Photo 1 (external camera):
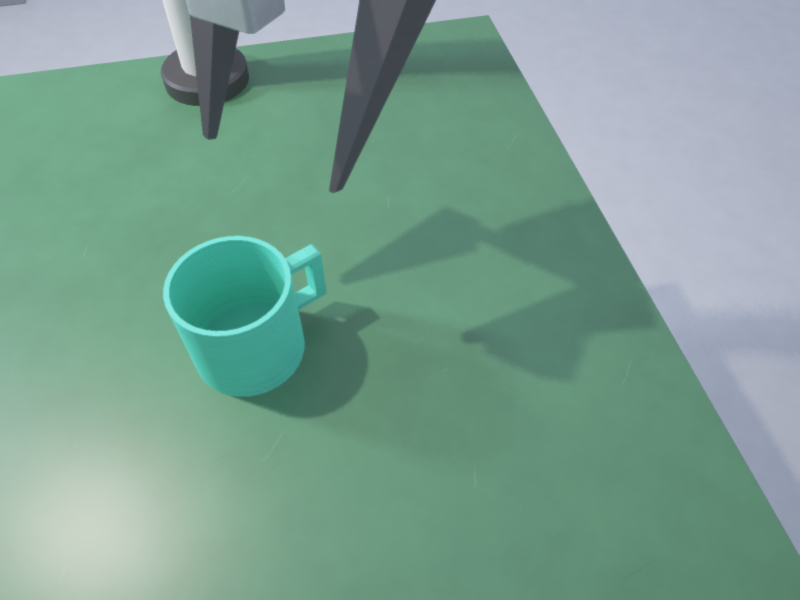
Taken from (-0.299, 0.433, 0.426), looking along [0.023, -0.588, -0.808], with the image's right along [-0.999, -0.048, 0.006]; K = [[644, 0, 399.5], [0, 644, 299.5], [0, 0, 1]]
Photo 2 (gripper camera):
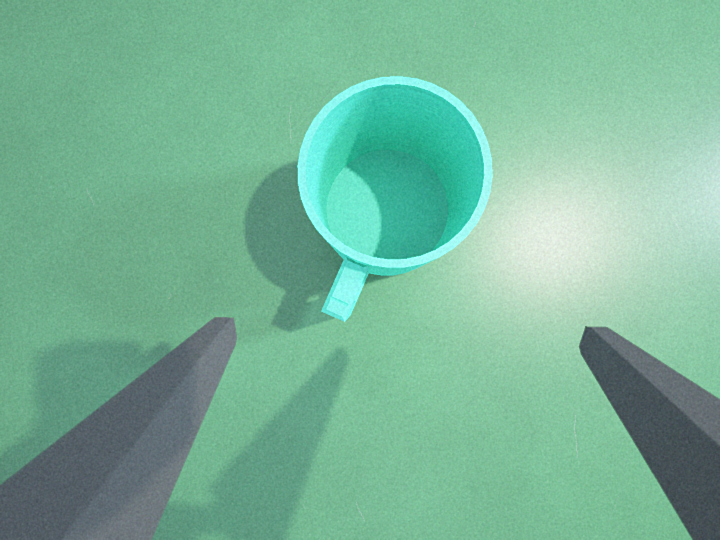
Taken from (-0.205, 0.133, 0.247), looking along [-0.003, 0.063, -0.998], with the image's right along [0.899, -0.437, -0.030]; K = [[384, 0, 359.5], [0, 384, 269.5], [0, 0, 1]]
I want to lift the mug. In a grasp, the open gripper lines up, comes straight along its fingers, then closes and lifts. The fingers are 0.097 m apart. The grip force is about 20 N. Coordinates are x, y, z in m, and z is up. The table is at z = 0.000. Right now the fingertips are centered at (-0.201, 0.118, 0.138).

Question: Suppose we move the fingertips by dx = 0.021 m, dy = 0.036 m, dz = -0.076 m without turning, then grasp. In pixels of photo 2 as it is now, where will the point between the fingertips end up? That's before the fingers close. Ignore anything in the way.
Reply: (398, 228)

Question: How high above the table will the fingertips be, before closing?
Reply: 0.062 m

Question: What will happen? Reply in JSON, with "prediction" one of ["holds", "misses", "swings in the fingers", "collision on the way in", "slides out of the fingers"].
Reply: {"prediction": "holds"}
